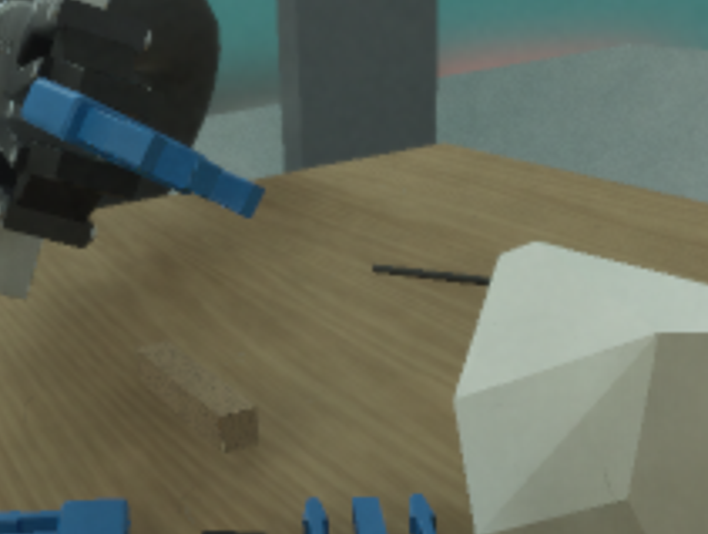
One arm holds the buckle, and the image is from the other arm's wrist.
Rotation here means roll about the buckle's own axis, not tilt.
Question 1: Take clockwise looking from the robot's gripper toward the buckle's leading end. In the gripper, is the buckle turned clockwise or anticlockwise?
anticlockwise

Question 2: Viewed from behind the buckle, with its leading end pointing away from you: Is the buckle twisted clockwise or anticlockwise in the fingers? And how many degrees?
7 degrees anticlockwise

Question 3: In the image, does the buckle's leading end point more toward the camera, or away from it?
toward
